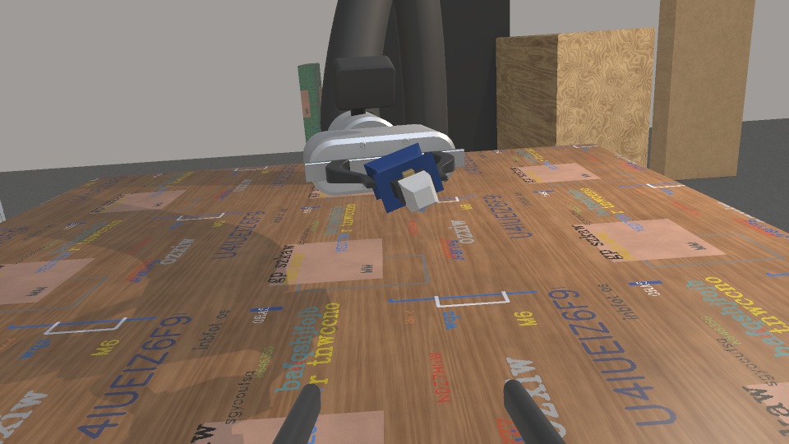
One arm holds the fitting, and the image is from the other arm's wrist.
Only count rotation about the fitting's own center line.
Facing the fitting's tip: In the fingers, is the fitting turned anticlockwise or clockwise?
anticlockwise
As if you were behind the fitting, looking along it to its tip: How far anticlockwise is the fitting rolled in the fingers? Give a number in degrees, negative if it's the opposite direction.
-16.9
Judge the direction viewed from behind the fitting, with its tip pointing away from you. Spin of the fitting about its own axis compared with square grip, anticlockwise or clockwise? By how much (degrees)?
clockwise, 16.9 degrees
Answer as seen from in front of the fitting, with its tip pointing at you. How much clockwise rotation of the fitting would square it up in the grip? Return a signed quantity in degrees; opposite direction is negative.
16.9
